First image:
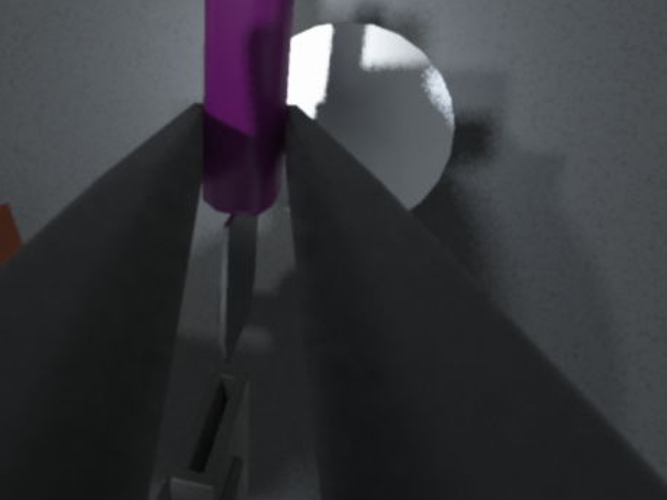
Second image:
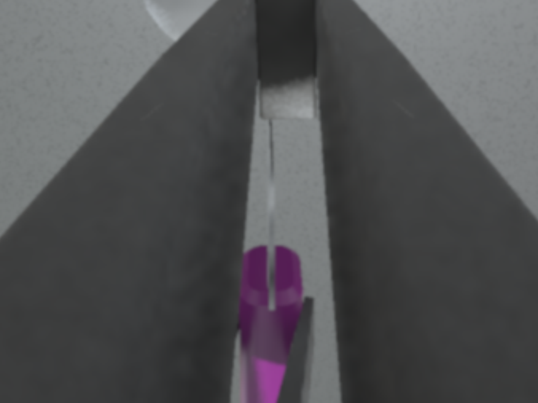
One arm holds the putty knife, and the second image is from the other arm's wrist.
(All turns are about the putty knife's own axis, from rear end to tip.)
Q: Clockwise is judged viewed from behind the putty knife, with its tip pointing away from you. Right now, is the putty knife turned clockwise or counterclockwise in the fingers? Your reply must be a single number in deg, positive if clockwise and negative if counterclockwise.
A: 14
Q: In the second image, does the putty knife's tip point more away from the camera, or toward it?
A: Toward
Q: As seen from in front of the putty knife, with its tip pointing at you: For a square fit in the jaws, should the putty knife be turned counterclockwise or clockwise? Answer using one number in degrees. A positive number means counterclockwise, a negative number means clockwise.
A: -14
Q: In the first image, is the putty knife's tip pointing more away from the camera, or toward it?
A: Away
